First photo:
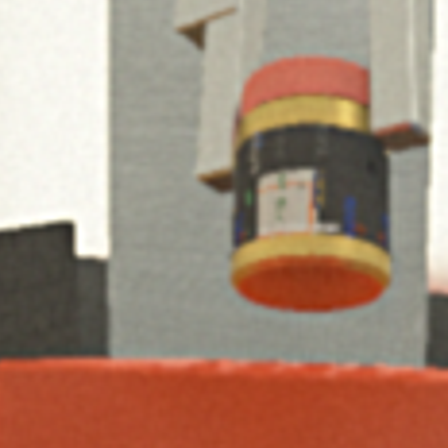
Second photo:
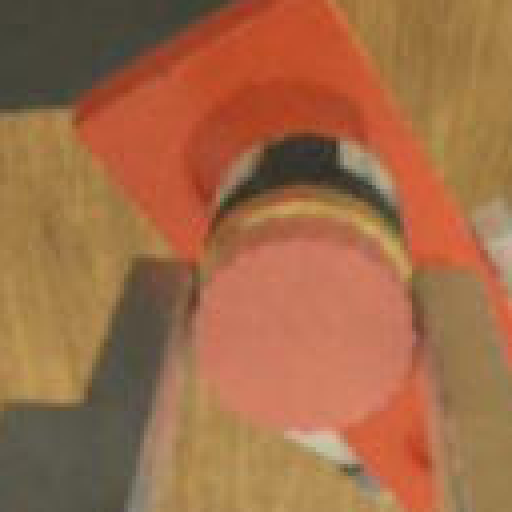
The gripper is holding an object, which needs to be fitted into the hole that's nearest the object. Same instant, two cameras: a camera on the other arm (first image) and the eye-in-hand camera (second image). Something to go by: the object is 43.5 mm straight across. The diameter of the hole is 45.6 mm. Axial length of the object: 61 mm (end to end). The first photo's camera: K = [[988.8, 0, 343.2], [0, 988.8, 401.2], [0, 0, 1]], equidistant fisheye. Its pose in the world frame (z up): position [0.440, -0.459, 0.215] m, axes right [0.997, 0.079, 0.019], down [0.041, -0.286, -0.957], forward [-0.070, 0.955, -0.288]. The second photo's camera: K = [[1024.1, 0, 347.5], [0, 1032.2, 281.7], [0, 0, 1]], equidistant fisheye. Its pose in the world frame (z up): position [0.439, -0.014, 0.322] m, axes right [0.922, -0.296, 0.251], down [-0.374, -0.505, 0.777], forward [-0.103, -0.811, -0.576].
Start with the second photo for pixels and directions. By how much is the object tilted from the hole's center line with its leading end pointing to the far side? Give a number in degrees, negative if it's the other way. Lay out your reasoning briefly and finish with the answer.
Leading end at (307, 211)
50 mm back along its center line: (304, 312)
If it were straight, that would be at (342, 356)
The difference has a component of 45.5 px to the near side
At about 3.75 px/mm, that's 45.5 / 3.75 = 12.1 mm
Its back end leans asin(12.1 / 50) = 14° that way, so its leading end points to the far side
Final answer: 14

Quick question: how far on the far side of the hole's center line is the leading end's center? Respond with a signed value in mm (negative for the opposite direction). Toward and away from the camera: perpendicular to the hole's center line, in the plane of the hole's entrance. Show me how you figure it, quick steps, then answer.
The second photo: leading end at (307, 211), hole at (280, 163)
The first photo: leading end at (310, 290), hole at (296, 363)
Let g be the gap along the axis, d the offset away from the second photo's camera, and s the offset to the right in the second photo
s ≈ 3.7 mm
In the second photo it looks 12.2 mm out along the axis: 0.55 g + 0.84 d - 0.01 s = 12.2
In the first photo it looks 19.8 mm out along the axis: 1.0 g - 0.01 d = 19.8
Solving: g = 19.8 mm, d = 1.6 mm
Final answer: 1.6
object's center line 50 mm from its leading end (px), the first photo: (312, 126)
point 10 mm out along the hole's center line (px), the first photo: (297, 326)
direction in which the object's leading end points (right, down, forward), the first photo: [0.00, 0.98, -0.22]
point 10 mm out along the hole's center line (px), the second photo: (285, 186)
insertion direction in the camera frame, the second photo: [-0.17, -0.63, 0.76]
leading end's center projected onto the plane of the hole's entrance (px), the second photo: (296, 165)
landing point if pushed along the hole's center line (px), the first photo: (307, 363)

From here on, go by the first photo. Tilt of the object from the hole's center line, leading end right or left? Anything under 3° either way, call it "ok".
ok
